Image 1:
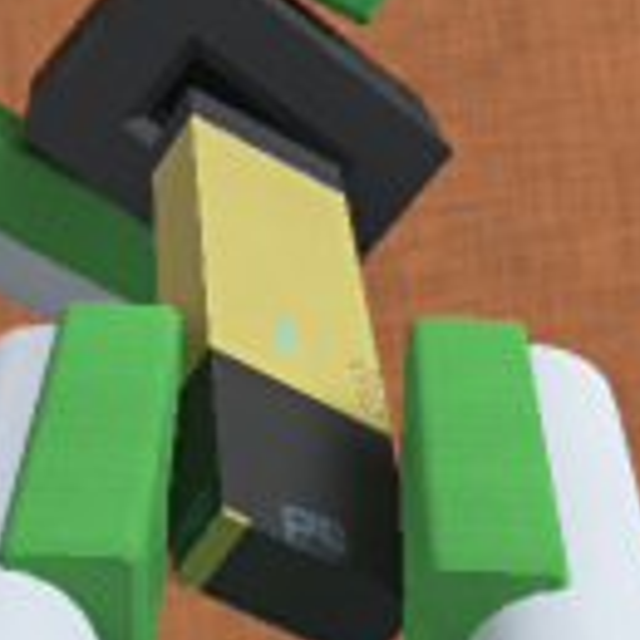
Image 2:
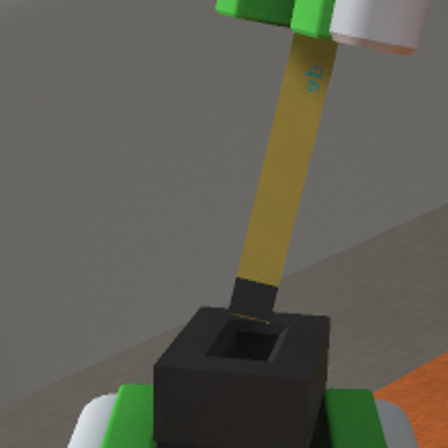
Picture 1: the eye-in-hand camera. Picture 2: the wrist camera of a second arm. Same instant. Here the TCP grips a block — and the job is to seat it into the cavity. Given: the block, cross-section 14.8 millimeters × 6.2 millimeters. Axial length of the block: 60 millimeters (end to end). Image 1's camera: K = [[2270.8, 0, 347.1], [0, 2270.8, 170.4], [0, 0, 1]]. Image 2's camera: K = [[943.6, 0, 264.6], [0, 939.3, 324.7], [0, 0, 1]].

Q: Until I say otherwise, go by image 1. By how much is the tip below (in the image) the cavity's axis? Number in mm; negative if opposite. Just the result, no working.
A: 0
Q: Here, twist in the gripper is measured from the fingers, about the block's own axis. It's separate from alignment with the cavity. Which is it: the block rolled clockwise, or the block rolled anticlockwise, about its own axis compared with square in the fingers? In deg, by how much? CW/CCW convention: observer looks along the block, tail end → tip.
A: clockwise, 30 degrees
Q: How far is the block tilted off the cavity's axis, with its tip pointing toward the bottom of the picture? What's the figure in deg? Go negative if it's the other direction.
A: -13
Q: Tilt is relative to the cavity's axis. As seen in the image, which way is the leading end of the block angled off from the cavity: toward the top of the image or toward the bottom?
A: top
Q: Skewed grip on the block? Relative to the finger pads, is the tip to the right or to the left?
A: left
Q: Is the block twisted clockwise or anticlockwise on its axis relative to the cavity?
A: anticlockwise
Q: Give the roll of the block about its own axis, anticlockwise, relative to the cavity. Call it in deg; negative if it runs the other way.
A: 8
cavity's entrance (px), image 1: [241, 143]
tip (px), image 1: [245, 154]
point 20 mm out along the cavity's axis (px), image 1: [256, 202]
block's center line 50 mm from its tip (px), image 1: [287, 498]
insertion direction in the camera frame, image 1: [-0.10, -0.25, 0.96]
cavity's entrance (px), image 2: [249, 339]
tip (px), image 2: [249, 309]
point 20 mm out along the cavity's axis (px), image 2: [254, 210]
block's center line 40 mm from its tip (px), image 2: [313, 44]
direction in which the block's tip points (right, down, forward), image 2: [-0.23, 0.95, 0.19]
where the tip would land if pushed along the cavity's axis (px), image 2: [248, 338]
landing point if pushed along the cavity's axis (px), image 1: [242, 141]
